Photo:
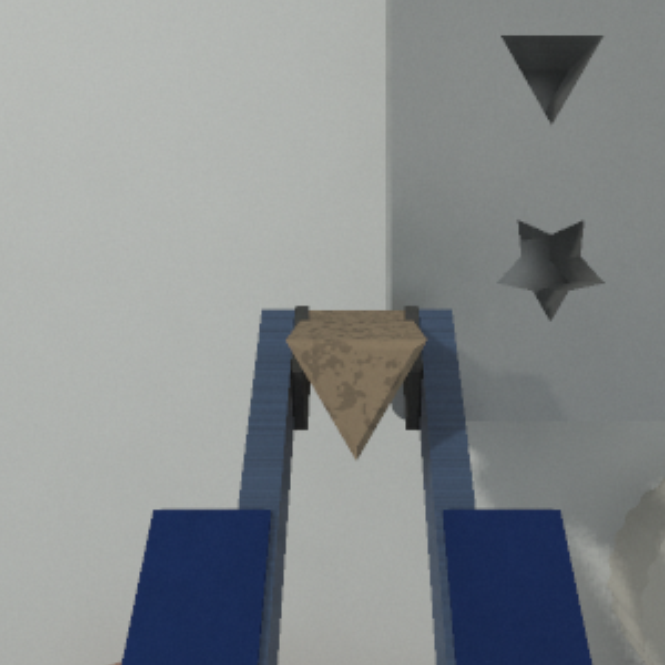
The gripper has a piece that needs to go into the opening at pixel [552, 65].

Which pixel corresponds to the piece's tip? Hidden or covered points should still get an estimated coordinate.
(357, 337)
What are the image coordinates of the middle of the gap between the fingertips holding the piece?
(356, 335)
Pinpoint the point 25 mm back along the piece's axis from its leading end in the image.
(356, 350)
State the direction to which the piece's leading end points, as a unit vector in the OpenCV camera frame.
[0.00, -0.07, 1.00]
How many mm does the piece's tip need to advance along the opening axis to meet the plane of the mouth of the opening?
2.2 mm
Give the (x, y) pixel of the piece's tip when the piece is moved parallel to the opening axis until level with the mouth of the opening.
(357, 336)
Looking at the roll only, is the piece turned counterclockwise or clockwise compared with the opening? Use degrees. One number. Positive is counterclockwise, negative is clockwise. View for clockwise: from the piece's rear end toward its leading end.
0
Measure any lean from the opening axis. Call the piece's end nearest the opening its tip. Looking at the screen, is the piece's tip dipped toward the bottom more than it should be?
No
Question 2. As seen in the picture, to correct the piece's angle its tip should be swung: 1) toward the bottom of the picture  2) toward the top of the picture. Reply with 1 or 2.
1
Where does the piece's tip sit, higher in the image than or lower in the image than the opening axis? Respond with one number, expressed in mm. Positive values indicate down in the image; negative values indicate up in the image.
52.6
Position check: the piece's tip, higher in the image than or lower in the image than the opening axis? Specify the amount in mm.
52.6 mm lower
